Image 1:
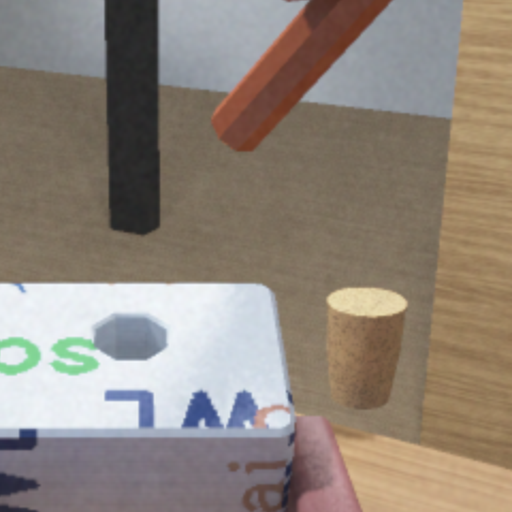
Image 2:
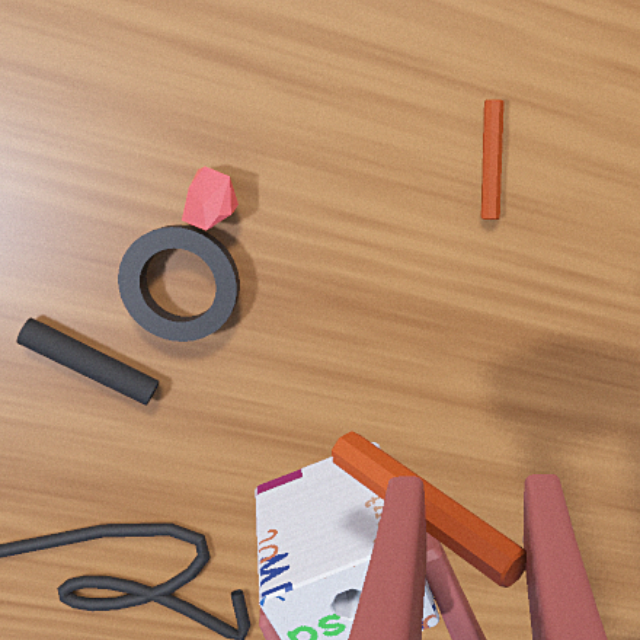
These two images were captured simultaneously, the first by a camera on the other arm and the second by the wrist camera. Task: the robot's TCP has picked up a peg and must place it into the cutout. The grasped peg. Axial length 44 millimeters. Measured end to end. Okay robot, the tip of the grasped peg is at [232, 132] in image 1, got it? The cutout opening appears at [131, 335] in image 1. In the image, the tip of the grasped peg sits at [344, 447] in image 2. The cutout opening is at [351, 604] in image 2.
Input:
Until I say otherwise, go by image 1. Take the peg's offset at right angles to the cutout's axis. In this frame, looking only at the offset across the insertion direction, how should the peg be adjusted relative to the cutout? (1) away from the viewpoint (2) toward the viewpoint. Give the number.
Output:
2
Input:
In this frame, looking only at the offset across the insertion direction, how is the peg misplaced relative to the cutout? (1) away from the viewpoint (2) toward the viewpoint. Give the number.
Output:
1
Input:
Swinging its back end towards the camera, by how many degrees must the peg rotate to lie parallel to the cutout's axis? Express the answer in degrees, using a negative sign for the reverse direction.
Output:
-17.0
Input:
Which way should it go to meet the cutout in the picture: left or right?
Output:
Left
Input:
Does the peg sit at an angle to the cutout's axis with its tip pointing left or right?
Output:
left
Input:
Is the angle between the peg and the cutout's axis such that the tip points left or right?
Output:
left
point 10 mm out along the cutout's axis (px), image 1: [131, 260]
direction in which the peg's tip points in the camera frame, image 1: [-0.49, 0.47, 0.73]
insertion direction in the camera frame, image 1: [0.00, 0.78, 0.62]
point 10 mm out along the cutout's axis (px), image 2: [356, 636]
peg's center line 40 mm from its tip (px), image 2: [499, 557]
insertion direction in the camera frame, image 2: [-0.23, -0.51, 0.82]
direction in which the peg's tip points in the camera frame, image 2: [-0.73, -0.47, 0.50]
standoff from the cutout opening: 3.8 mm
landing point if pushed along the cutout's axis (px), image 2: [342, 437]
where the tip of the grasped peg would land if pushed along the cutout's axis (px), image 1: [230, 156]
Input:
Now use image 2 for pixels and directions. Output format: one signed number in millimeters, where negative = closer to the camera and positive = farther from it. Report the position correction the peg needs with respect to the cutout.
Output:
43.9
